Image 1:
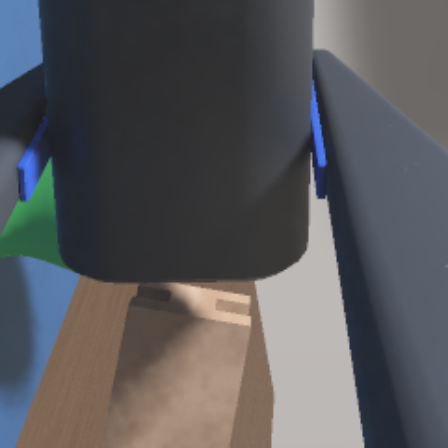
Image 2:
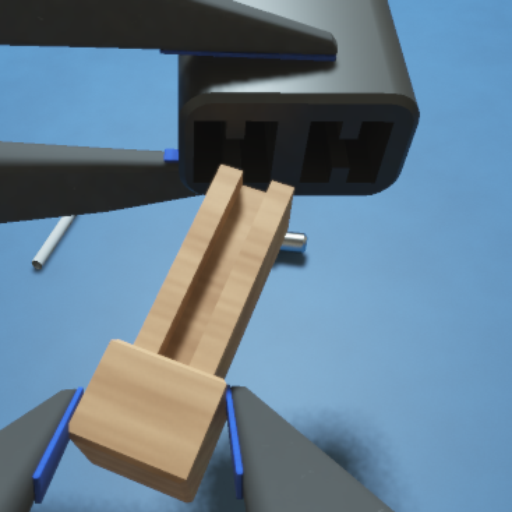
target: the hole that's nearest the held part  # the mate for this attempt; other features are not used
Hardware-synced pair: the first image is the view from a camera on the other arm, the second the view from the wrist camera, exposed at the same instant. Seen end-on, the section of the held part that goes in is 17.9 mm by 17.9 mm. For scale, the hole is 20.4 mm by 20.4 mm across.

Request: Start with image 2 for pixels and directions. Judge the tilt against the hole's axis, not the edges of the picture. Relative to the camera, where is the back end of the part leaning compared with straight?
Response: Away from the camera
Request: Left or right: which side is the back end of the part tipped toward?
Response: Left
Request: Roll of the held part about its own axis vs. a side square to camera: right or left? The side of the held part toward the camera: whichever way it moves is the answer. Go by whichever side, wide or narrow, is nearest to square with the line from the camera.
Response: left
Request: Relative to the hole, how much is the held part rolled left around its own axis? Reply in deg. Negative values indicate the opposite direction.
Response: 1.3
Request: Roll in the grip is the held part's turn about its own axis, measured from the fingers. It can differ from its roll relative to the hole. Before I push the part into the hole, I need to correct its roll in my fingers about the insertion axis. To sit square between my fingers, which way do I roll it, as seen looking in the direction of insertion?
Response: Clockwise
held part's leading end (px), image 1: (193, 300)
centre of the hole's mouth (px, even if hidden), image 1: (187, 229)
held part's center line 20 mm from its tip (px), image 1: (168, 433)
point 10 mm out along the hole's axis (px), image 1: (188, 287)
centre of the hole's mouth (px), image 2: (233, 153)
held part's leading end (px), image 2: (256, 198)
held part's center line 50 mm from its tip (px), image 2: (173, 381)
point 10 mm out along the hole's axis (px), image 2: (235, 181)
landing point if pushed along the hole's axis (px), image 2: (252, 152)
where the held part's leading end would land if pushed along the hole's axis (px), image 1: (190, 211)
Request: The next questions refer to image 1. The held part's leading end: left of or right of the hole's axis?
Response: right
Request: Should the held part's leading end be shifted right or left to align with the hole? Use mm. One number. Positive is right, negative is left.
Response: -0.6
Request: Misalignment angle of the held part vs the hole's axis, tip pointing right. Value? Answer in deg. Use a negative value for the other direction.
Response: 12.5
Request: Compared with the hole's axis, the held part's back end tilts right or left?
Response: left
